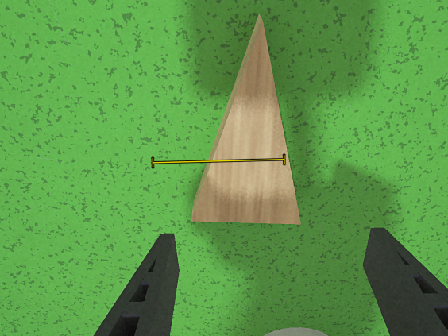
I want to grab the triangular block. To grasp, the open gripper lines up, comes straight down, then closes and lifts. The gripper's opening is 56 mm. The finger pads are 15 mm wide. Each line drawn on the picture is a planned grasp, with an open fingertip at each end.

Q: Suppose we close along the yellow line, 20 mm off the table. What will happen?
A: A finger catches its edge, and pushes it aside.
